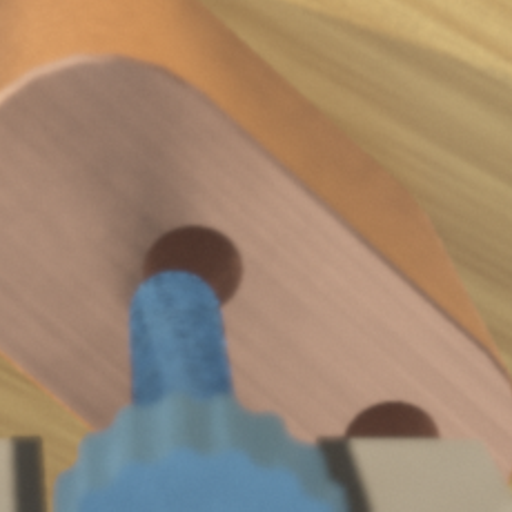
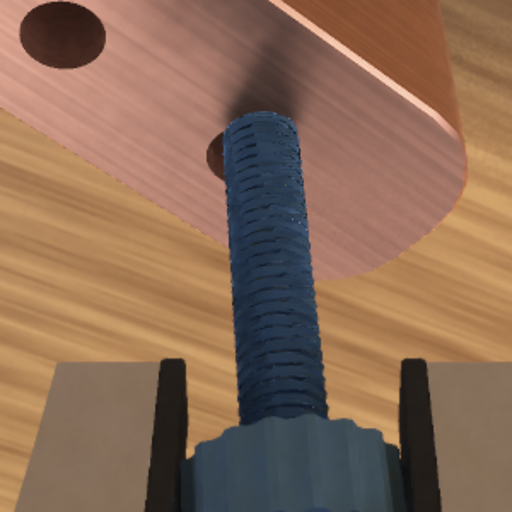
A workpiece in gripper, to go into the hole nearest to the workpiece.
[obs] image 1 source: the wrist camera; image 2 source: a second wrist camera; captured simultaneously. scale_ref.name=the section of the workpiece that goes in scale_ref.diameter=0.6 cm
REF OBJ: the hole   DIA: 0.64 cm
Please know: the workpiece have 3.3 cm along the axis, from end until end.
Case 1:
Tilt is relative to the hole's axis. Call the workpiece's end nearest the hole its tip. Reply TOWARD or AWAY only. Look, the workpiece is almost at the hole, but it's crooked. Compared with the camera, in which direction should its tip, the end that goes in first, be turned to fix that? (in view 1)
TOWARD

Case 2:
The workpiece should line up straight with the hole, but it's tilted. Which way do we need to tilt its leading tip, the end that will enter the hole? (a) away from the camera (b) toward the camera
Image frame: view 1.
b

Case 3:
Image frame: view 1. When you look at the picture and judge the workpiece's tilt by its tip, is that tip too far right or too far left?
The tip is too far right.

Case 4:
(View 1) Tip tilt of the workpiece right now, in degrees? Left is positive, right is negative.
-2°

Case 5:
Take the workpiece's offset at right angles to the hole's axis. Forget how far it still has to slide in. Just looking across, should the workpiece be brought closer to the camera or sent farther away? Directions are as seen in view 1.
closer

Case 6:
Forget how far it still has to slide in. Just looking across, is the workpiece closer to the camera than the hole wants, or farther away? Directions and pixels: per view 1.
farther away

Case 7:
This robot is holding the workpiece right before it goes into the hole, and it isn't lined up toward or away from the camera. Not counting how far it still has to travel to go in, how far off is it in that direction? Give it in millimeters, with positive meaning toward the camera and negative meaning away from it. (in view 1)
-2 mm

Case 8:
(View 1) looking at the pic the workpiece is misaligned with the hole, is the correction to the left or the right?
to the right

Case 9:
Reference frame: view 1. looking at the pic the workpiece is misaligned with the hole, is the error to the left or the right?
to the left
